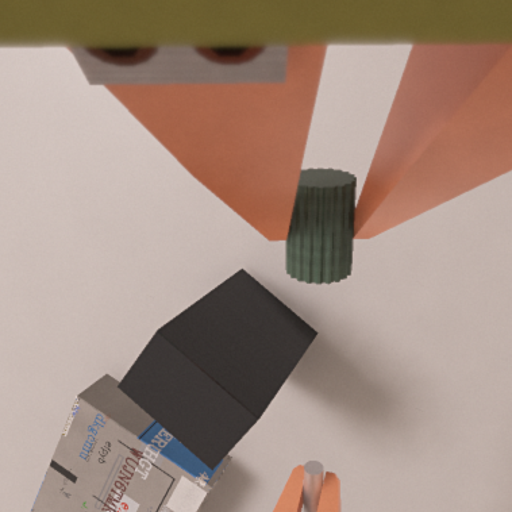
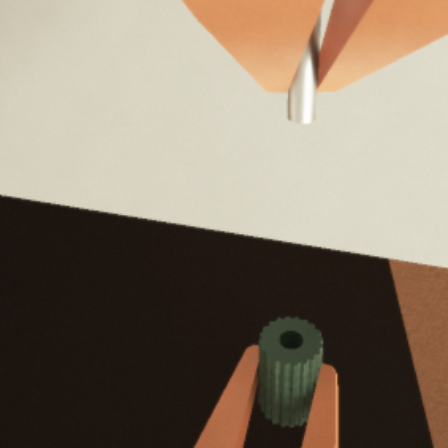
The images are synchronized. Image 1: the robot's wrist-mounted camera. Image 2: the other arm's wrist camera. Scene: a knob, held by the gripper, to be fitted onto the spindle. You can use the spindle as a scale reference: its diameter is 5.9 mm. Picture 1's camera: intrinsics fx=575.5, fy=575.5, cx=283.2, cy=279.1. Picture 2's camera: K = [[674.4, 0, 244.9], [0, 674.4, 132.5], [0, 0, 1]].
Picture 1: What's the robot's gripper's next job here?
It's lined up and straight, so guide it straight on.
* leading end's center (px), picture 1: (318, 269)
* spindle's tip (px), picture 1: (313, 467)
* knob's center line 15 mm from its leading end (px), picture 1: (320, 212)
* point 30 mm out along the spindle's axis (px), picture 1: (315, 384)
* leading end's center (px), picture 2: (291, 339)
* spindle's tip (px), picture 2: (301, 116)
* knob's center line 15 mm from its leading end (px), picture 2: (289, 380)
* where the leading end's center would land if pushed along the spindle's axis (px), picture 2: (301, 116)
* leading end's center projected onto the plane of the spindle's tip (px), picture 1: (313, 467)
